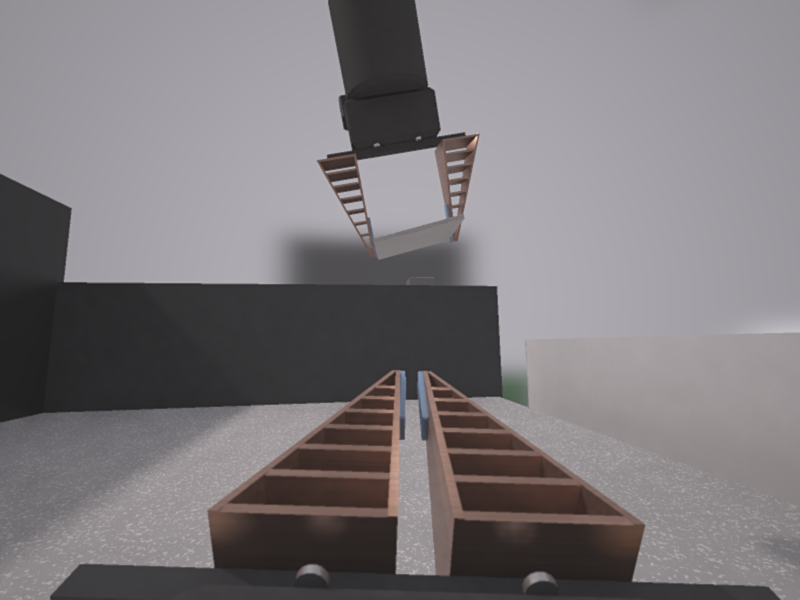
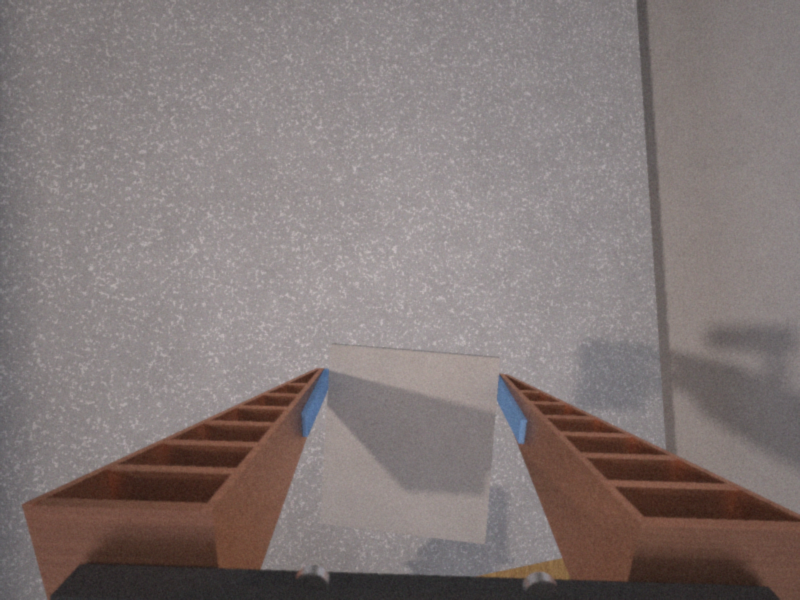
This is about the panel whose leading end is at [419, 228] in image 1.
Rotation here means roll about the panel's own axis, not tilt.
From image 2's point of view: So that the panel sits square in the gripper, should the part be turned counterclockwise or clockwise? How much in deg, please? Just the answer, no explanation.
Counterclockwise, 5°
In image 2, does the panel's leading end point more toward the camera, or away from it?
Away
